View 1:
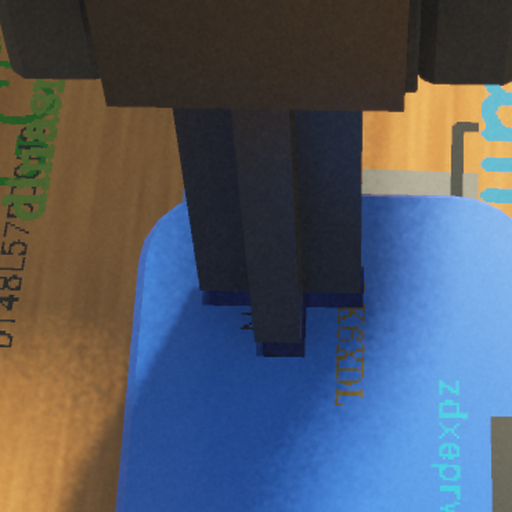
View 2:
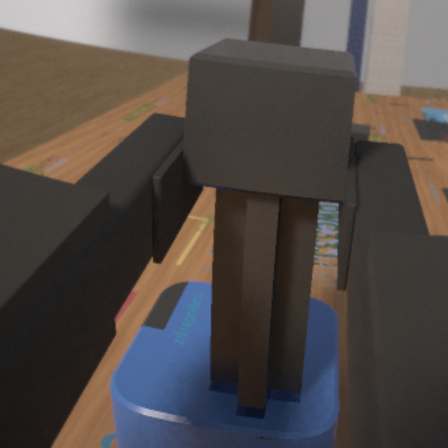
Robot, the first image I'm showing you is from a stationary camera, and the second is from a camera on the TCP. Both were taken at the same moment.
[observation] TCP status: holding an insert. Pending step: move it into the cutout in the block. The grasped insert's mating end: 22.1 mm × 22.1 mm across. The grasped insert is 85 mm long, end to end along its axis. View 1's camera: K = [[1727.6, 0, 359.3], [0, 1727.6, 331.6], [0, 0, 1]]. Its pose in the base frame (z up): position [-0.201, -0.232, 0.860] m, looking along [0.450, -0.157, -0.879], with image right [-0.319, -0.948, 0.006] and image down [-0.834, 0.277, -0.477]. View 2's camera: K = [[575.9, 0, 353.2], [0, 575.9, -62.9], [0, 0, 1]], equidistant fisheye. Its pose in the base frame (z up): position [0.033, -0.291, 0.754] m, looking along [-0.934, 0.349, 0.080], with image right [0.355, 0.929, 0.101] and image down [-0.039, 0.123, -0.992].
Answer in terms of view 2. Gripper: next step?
It's lined up and straight, so guide it straight in.

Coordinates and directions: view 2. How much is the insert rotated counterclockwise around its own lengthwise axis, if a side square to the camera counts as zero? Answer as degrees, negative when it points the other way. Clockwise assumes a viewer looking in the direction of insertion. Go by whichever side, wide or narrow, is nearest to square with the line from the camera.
-5
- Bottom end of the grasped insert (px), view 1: (281, 272)
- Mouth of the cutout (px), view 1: (283, 285)
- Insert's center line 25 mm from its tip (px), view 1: (274, 171)
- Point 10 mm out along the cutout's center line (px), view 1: (280, 248)
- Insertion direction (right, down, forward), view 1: [-0.01, 0.48, 0.88]
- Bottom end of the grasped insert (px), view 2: (256, 379)
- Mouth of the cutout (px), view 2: (255, 389)
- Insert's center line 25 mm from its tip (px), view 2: (261, 301)
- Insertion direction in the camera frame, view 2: [-0.10, 0.99, -0.08]
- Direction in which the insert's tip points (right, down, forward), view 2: [-0.10, 0.99, -0.08]
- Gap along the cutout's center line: 4 mm
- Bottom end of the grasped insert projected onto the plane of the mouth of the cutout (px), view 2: (256, 389)
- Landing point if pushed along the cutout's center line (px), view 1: (282, 285)
